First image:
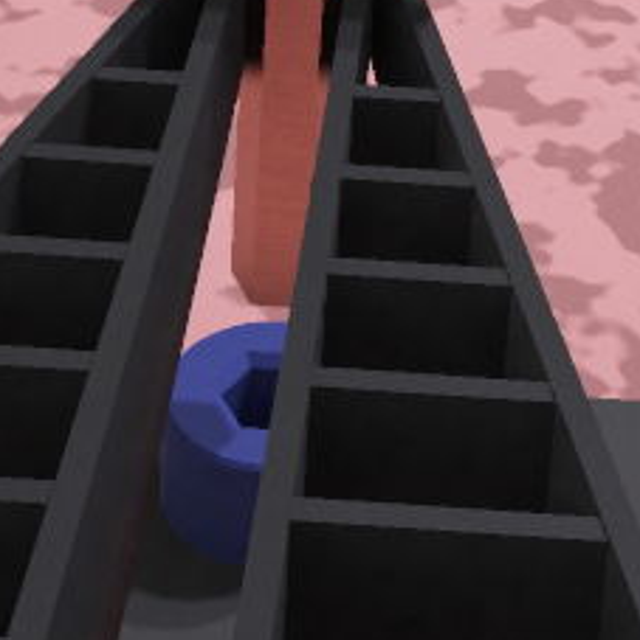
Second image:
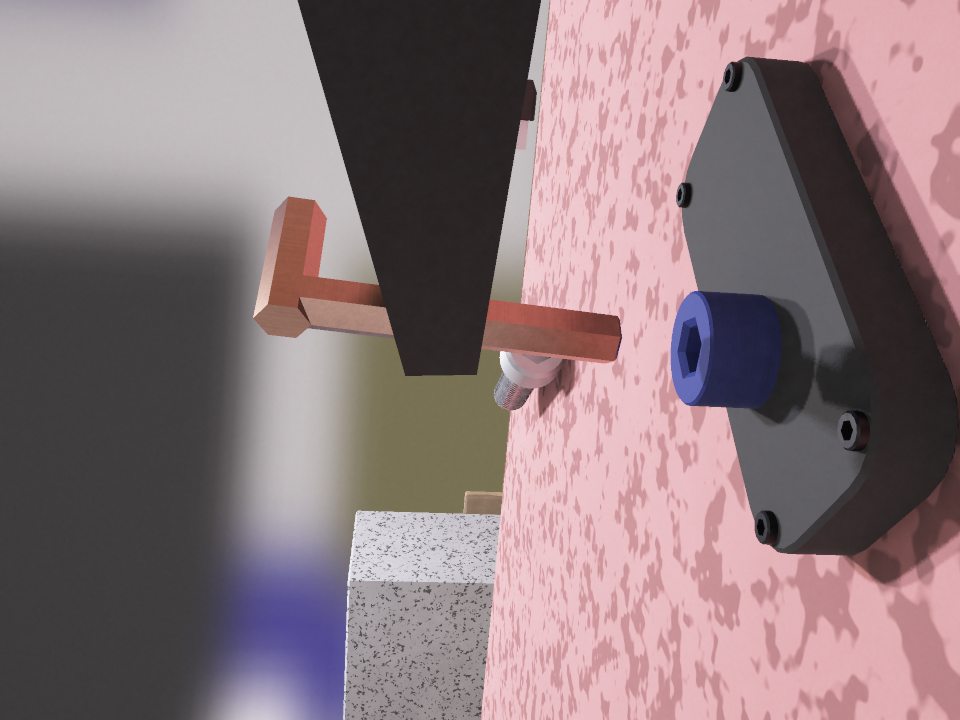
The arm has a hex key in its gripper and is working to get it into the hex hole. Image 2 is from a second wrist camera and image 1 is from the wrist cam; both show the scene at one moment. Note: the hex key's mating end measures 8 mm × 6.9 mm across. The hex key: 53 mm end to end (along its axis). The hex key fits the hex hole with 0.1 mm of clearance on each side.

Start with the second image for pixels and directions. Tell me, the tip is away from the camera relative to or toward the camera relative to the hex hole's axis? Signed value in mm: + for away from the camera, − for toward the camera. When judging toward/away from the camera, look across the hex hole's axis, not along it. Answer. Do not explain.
-0.3
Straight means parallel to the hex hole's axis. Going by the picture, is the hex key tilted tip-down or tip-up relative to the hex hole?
tip-down
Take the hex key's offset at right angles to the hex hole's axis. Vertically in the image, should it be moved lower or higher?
Lower
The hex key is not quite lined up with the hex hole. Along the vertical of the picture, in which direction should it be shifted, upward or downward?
Downward
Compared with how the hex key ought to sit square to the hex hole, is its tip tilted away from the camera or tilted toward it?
Away from the camera
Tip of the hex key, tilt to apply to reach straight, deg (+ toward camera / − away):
4°
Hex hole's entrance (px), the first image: (272, 390)
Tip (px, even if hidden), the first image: (280, 279)
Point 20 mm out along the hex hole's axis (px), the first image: (281, 192)
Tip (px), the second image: (614, 340)
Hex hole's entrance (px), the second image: (688, 348)
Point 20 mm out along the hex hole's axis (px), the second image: (561, 341)
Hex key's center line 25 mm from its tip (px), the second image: (453, 320)
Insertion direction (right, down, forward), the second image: [0.99, 0.05, 0.10]
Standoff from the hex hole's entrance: 11.9 mm
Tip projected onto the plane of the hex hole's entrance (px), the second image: (689, 344)
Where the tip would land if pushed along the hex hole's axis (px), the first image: (275, 395)
